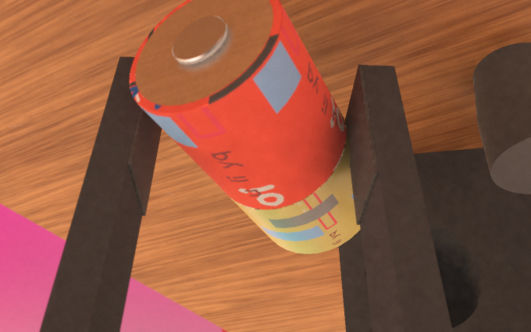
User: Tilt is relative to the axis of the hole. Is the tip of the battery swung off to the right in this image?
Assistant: Yes.
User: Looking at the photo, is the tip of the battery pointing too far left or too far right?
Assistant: It's pointing too far right.
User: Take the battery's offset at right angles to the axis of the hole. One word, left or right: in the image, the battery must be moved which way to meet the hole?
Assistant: right
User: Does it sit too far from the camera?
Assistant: Yes.
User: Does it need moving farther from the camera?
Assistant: No.
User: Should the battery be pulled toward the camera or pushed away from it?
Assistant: pulled
